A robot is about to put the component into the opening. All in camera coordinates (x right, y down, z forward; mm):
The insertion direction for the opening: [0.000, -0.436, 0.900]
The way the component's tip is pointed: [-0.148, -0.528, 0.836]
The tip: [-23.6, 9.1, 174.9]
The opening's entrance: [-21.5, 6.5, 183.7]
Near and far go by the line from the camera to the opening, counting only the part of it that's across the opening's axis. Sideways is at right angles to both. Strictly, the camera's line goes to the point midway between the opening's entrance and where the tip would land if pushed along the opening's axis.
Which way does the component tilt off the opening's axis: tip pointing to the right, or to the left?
Left
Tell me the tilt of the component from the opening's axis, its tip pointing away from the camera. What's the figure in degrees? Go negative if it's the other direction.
-4.0
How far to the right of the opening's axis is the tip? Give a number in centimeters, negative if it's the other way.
-0.23
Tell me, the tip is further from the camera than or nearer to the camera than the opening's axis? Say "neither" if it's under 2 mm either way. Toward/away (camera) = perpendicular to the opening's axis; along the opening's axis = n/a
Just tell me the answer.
neither
